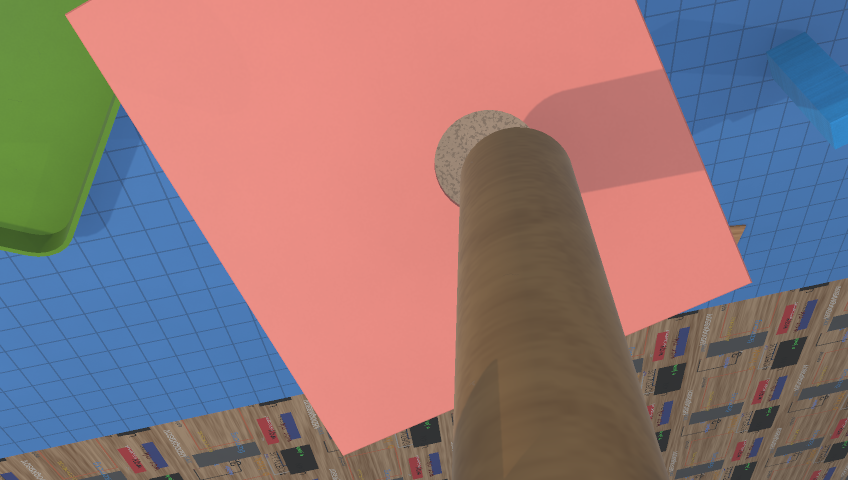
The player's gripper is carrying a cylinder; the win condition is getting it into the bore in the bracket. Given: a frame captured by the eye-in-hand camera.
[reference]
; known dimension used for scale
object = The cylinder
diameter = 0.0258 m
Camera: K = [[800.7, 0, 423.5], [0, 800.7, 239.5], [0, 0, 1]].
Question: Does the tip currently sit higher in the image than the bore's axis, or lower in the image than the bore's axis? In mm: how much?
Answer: 0.1 mm higher
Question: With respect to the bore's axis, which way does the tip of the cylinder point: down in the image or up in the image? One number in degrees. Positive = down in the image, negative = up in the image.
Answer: -7
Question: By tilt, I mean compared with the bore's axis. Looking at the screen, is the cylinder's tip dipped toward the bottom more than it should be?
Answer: No
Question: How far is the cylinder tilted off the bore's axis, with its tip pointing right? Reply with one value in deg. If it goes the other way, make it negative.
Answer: 1
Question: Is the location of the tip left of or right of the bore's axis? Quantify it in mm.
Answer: 5.9 mm right
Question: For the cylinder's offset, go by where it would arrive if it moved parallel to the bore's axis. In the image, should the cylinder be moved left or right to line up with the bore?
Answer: Left
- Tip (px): [516, 181]
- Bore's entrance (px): [488, 163]
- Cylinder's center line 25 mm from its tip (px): [523, 228]
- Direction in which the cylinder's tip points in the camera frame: [0.05, -0.45, 0.89]
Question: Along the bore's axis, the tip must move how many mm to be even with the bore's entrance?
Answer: Can't tell exactly from nearly end-on: about 10 to 31 mm. A look from the side would help.
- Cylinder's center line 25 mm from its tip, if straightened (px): [525, 214]
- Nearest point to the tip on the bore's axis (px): [490, 181]
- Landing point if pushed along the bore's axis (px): [511, 163]
